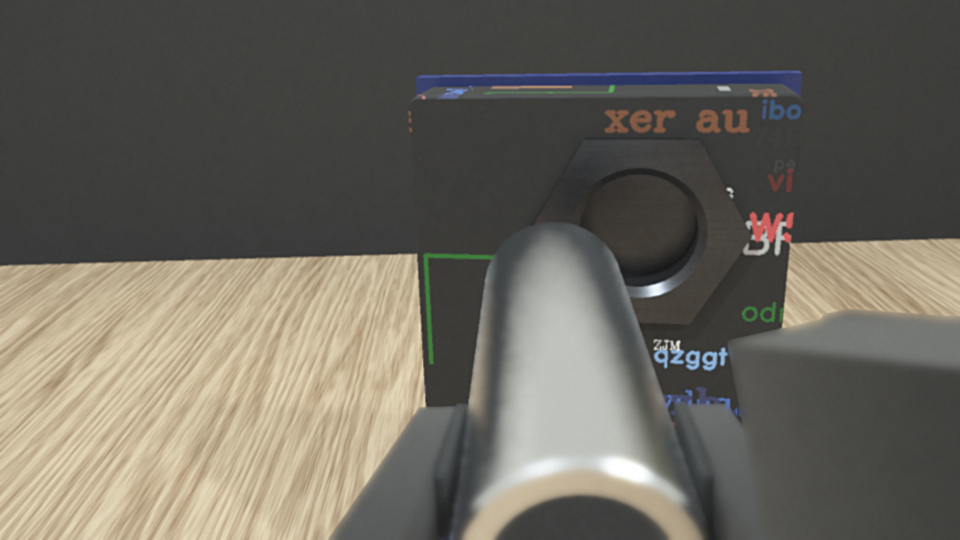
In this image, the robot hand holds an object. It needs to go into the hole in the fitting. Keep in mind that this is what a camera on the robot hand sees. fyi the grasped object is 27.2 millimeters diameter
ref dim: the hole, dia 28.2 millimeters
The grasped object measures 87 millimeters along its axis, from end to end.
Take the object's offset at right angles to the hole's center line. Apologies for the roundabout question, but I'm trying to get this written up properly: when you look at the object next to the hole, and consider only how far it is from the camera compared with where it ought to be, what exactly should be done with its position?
Move it closer to the camera

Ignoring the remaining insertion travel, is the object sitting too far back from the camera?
Yes.

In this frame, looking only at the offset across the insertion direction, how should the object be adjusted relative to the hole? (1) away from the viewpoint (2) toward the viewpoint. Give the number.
2

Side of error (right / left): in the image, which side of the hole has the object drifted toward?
Left

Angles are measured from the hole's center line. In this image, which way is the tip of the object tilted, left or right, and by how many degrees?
Left, 7 degrees

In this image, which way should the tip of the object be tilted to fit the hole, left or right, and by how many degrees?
Right, 7 degrees

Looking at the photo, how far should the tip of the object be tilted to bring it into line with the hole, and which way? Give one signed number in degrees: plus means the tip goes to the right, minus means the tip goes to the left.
7°
